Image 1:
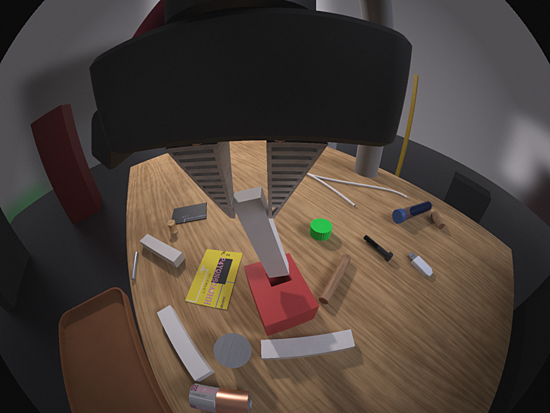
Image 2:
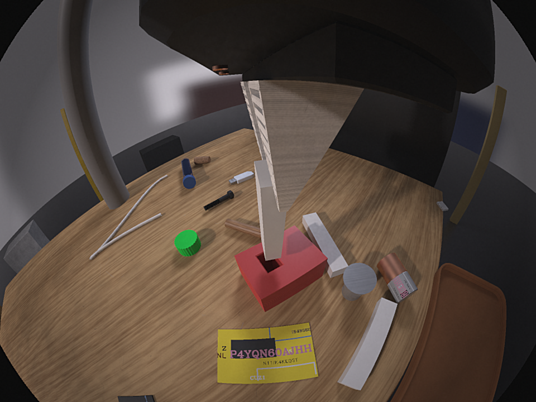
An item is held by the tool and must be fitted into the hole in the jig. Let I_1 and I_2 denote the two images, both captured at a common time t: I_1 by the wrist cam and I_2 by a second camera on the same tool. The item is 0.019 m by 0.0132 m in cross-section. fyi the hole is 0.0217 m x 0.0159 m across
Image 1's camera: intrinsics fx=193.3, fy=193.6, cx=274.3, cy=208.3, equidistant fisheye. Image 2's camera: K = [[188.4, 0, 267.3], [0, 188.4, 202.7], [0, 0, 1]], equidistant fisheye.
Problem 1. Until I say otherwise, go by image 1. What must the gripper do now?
Swing the item's top 13 deg right, pivoting on its lower end. Turn it 20 deg counterclockwise, as seen from its top. Move the item 0.003 m farther from the camera. Then slide it straight in.
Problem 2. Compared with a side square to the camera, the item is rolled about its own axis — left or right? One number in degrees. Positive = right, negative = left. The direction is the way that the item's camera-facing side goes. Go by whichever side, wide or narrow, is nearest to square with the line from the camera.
-18
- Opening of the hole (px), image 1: (278, 277)
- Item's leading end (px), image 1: (278, 270)
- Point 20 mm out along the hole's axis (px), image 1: (278, 265)
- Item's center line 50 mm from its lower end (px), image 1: (263, 235)
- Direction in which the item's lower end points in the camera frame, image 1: [0.25, 0.76, 0.60]
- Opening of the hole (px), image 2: (269, 260)
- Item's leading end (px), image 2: (271, 249)
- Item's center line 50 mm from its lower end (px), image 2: (270, 217)
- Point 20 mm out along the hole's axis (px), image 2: (267, 247)
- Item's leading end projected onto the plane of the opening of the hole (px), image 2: (272, 259)
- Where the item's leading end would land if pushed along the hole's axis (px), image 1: (279, 279)
